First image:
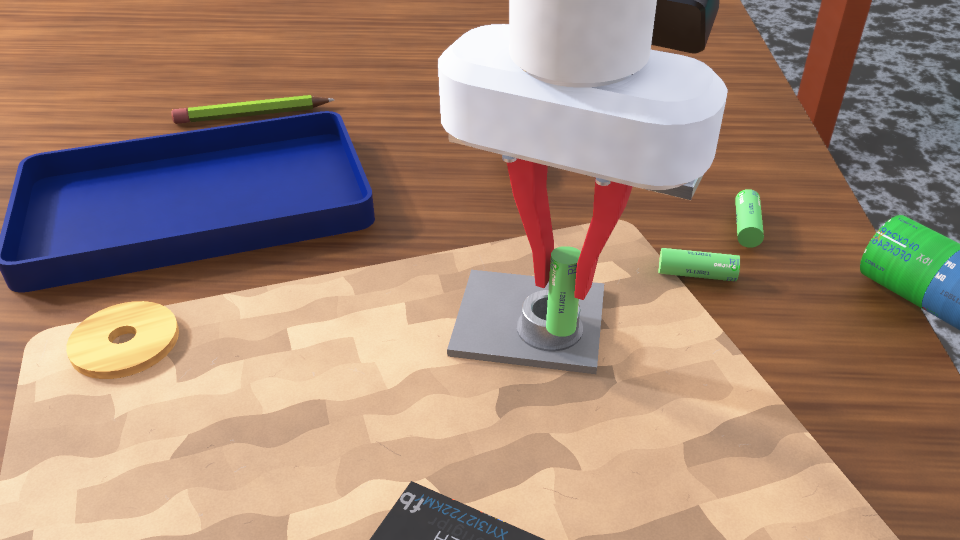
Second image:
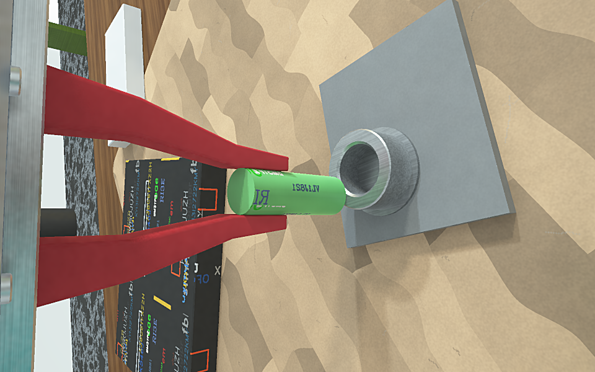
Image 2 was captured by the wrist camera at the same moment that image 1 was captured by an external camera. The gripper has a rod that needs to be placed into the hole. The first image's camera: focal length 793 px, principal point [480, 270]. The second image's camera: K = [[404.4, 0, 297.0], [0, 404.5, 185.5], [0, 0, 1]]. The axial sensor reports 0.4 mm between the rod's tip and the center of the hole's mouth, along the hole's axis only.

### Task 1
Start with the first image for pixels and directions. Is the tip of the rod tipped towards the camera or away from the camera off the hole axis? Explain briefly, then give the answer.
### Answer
If it were straight, the rod would be seen about 48° from end-on
It's seen about 51° from end-on
Its tail end leans 51 - 48 = 3° away from the camera, so its tip points towards the camera
Answer: Towards
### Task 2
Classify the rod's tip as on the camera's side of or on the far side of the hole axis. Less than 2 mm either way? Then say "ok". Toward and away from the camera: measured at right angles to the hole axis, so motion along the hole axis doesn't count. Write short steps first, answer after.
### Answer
The first image: tip at [561, 326], hole at [551, 307]
The second image: tip at [331, 195], hole at [356, 169]
Let g be the gap along the axis, d the offset away from the first image's camera, and s the offset to the right in the first image
s ≈ 4.8 mm
In the first image it looks -7.9 mm out along the axis: 0.76 g + 0.65 d - 0.01 s = -7.9
In the second image it looks 7.3 mm out along the axis: 0.66 g - 0.68 d - 0.32 s = 7.3
Solving: g = 0.4 mm, d = -12.6 mm
Answer: Camera's side
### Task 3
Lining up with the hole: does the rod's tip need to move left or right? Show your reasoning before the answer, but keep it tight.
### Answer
Tip at [561, 326], hole at [551, 307]
Gap along the axis ≈ 0.4 mm
Pushed straight in, it lands at [560, 327]
Its miss has a component of 11.2 px right
Scale that way ≈ 2.34 px/mm
Offset = 11.2 / 2.34 = 4.8 mm
Answer: Left
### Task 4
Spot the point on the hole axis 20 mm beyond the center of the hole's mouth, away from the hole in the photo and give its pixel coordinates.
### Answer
[553, 271]
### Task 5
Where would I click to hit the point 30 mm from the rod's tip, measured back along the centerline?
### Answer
[565, 268]
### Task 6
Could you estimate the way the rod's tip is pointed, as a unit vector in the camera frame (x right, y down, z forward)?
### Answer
[-0.01, 0.82, 0.58]
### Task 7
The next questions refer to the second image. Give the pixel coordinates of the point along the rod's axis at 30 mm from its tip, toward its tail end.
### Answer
[259, 192]
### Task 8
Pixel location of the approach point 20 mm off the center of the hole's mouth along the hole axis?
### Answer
[309, 164]
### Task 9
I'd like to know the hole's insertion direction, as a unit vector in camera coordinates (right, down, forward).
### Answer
[0.76, 0.04, 0.65]
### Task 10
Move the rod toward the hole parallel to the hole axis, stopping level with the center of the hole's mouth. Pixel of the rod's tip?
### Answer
[332, 195]
